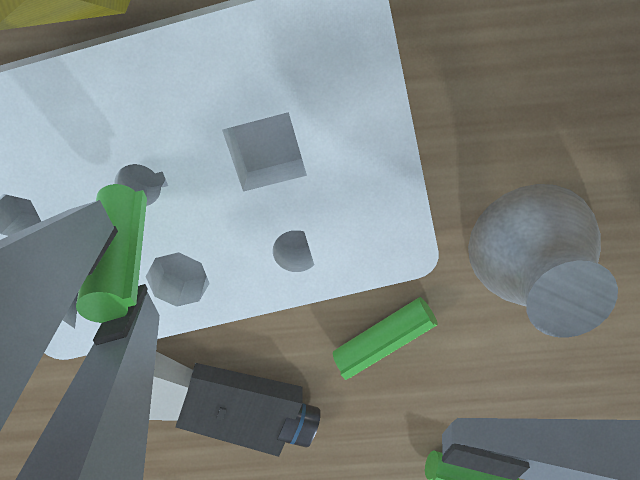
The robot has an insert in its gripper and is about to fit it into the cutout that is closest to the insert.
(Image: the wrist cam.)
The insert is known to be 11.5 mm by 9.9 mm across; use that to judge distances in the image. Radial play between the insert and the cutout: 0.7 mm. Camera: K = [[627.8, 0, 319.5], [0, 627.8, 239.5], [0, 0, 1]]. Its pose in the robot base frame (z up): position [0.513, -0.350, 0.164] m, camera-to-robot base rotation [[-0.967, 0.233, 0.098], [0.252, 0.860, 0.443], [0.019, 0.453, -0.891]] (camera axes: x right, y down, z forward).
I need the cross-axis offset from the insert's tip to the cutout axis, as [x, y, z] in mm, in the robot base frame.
[-3.1, 0.0, 0.0]
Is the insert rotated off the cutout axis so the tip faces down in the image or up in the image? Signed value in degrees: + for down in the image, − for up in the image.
-19
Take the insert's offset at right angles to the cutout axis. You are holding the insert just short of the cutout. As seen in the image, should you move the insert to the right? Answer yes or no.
Yes
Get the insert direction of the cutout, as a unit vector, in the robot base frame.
[0.00, 0.00, -1.00]
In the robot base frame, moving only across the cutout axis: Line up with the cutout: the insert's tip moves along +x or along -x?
-x
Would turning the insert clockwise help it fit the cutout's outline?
No.
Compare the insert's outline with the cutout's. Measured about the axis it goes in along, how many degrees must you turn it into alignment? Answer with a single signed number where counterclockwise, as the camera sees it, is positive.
+3 degrees
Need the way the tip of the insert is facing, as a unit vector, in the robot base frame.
[0.02, -0.34, -0.94]
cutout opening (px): (137, 185)
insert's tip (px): (118, 200)
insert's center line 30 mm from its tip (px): (103, 298)
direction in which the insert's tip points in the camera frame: [-0.12, -0.71, 0.69]
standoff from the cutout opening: 7.1 mm
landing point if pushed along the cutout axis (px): (126, 188)
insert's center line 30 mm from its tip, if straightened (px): (77, 261)
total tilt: 20°
